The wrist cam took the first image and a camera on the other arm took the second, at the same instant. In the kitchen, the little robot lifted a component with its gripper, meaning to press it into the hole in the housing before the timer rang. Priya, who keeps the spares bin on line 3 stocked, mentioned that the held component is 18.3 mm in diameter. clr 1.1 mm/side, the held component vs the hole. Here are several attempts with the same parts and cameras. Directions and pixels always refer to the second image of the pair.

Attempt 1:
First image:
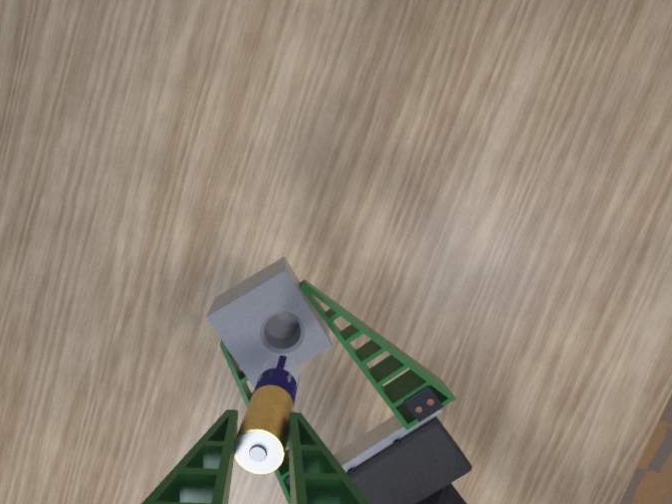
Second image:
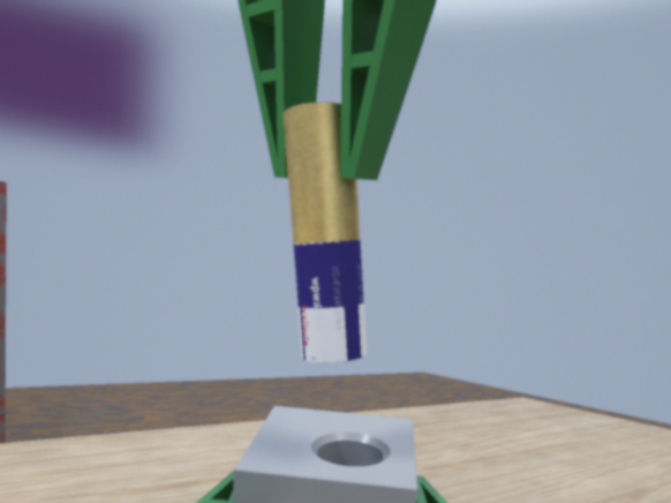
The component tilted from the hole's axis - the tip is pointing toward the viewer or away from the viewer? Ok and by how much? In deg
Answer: 3.7° toward
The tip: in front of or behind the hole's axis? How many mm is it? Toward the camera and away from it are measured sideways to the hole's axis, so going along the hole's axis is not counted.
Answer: 6.9 mm in front
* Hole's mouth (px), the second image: (350,448)
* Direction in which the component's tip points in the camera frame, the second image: [0.06, 0.98, 0.18]

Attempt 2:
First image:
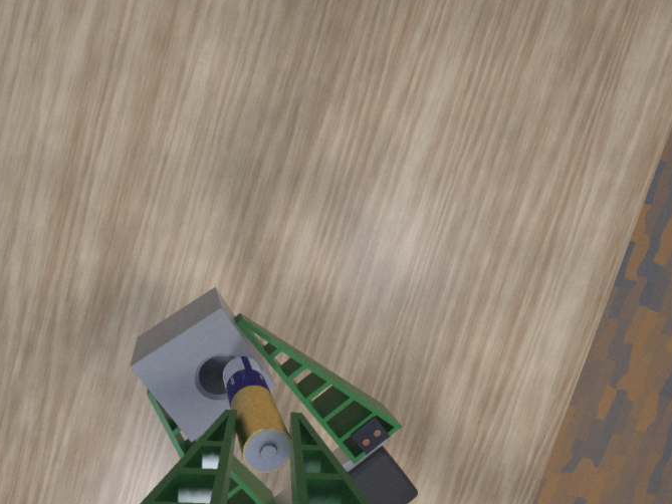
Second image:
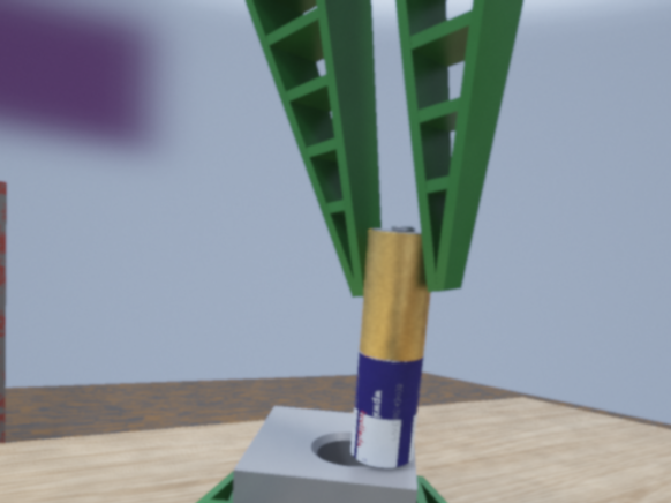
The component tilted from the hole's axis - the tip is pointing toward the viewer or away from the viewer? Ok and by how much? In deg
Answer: 0.6° away
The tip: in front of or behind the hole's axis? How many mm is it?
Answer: 4.4 mm in front
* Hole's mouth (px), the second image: (350,448)
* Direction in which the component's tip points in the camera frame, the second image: [-0.06, 0.96, 0.26]

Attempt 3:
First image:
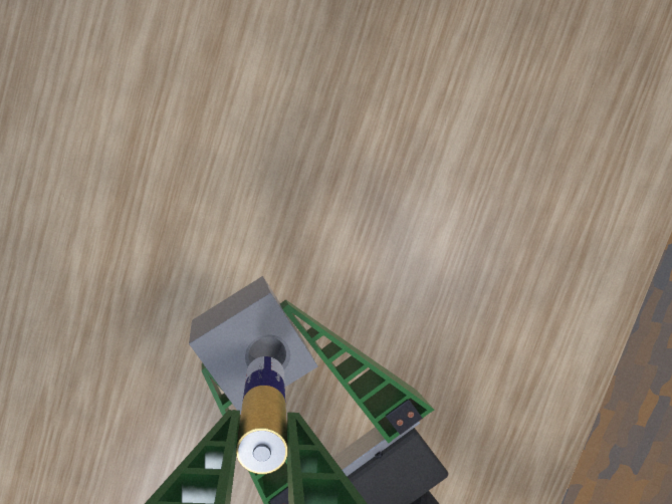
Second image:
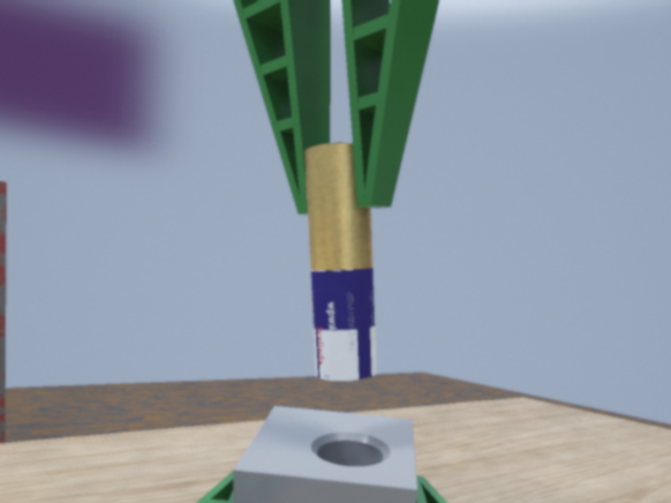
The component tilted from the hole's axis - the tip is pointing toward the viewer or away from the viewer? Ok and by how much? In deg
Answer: 4.6° toward
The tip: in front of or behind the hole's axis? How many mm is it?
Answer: 2.7 mm behind
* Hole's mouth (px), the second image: (350,448)
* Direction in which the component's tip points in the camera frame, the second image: [0.04, 0.99, 0.16]

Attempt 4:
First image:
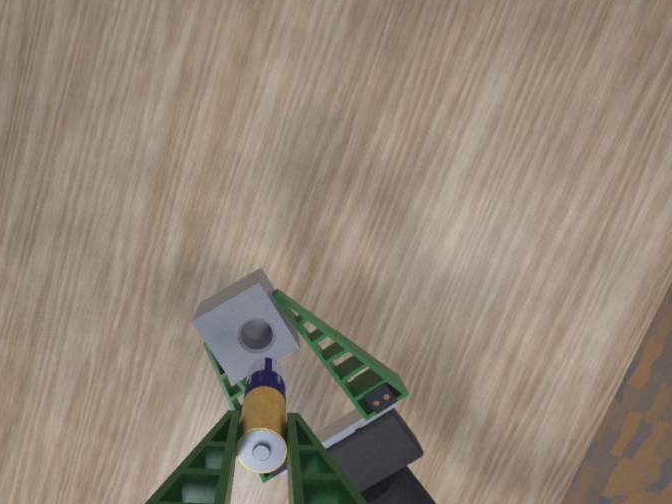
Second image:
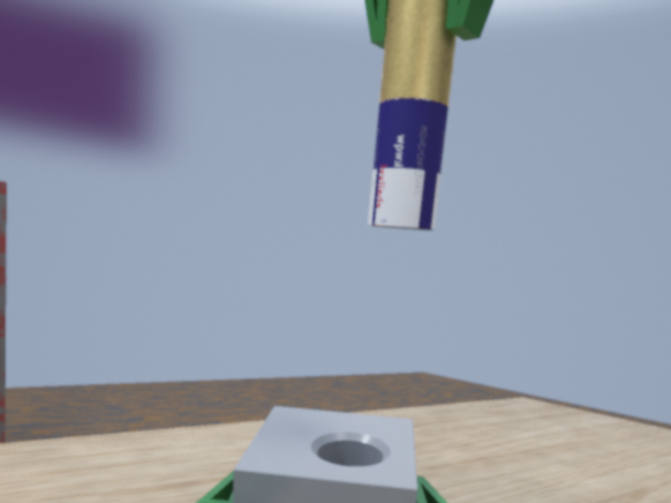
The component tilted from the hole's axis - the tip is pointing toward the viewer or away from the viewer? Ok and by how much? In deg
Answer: 2.7° toward
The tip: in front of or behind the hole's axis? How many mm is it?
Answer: 1.3 mm behind
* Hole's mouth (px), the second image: (350,448)
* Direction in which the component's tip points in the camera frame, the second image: [-0.08, 0.98, 0.20]

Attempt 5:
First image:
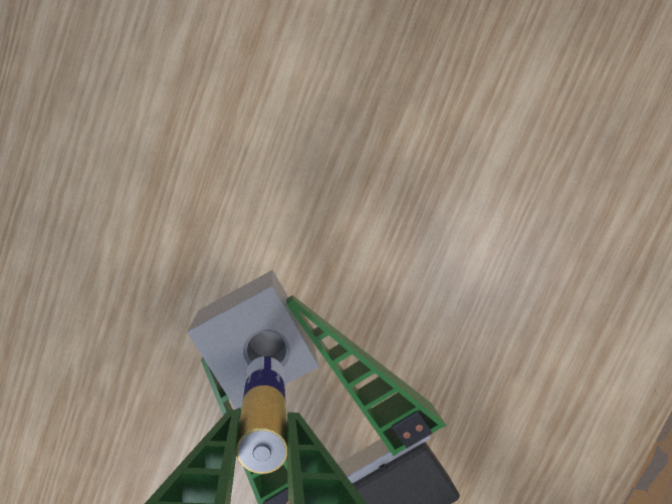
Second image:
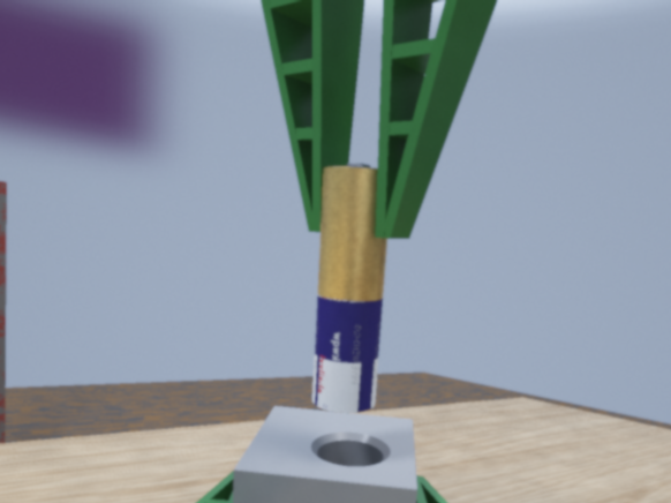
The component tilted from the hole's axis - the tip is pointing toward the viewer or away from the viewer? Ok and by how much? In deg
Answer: 0.0°
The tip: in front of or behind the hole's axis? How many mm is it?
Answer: 4.0 mm in front
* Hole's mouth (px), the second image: (350,448)
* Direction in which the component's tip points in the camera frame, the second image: [-0.05, 0.97, 0.25]
